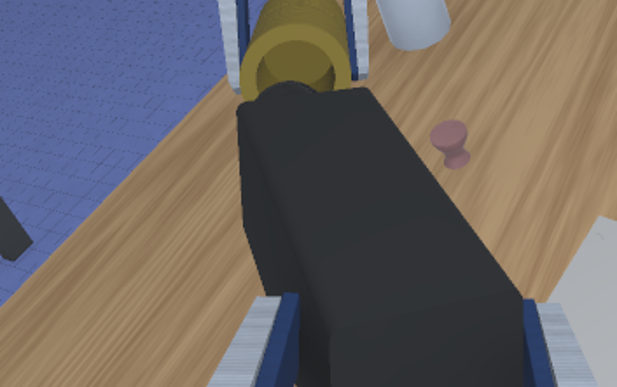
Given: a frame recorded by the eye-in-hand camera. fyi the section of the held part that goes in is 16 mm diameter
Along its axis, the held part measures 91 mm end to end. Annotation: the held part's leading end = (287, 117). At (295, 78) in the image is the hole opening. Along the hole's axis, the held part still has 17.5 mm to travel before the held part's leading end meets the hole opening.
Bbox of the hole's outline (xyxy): [255, 40, 335, 116]
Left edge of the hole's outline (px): (256, 74)
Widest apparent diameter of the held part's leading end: 74 px
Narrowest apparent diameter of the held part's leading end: 67 px
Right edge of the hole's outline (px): (334, 82)
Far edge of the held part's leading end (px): (282, 151)
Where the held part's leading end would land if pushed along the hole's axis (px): (290, 91)
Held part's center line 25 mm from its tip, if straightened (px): (280, 164)

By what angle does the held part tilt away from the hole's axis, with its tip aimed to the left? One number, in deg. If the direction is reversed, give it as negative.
11

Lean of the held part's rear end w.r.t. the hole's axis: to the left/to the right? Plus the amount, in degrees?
11° right

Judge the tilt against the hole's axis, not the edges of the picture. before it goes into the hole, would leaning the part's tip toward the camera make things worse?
no

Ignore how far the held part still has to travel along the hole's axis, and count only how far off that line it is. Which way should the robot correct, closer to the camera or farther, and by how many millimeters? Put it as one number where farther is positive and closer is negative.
-3 mm
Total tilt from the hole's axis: 12°
